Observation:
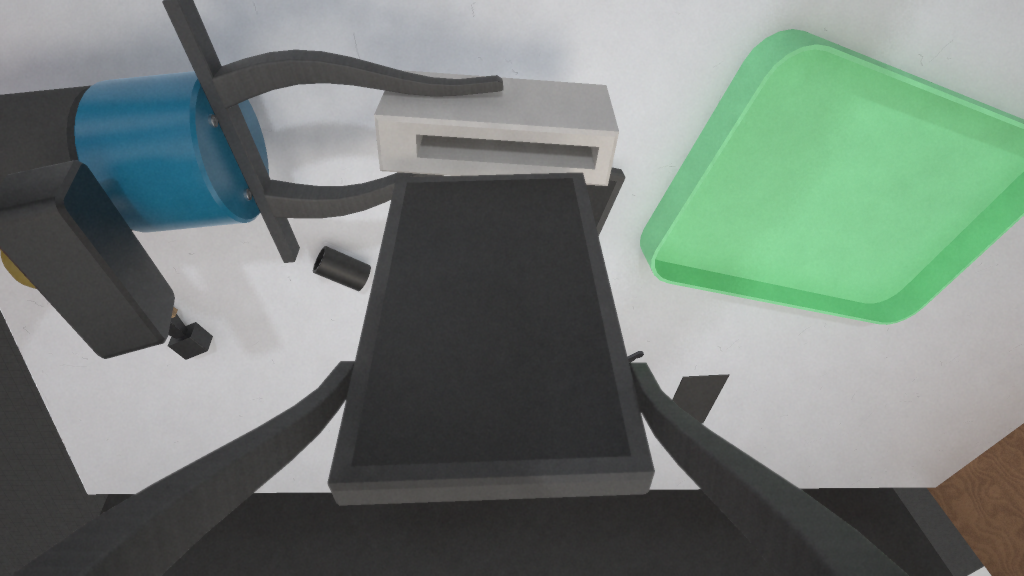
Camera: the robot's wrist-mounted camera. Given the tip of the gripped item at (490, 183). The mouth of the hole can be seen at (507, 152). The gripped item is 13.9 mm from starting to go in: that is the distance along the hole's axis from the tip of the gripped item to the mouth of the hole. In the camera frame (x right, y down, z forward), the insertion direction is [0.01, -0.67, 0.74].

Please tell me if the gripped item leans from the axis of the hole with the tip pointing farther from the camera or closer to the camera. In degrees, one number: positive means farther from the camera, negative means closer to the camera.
0
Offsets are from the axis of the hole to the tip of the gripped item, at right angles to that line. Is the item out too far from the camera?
Yes
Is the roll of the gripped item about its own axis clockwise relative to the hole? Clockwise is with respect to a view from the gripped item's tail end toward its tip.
no
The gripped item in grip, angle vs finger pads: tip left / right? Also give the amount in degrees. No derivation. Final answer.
left, 3°
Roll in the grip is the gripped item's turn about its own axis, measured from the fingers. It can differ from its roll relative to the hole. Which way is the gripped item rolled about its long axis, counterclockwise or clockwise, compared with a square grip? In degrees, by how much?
0°
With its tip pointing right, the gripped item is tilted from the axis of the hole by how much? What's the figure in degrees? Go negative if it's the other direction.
-3
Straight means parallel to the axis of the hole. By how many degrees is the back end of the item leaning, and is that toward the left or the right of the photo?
3°, toward the right.
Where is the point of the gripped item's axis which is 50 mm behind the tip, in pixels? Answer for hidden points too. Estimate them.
(491, 268)
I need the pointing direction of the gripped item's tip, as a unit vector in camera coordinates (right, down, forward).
[-0.03, -0.68, 0.74]
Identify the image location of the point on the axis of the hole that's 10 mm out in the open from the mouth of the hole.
(506, 165)
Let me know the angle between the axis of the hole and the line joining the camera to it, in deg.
29°
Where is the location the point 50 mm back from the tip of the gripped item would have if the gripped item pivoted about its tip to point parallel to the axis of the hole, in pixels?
(483, 268)
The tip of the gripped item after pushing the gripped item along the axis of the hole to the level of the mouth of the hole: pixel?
(491, 164)
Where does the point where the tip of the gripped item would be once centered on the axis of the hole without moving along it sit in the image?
(506, 170)
